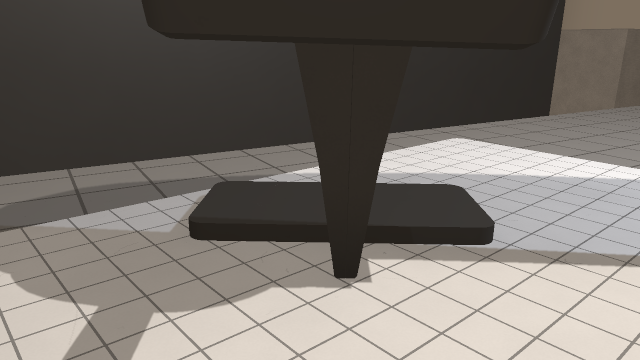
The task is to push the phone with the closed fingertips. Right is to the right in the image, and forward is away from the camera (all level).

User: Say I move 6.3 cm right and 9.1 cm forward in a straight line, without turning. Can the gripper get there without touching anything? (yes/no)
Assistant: no
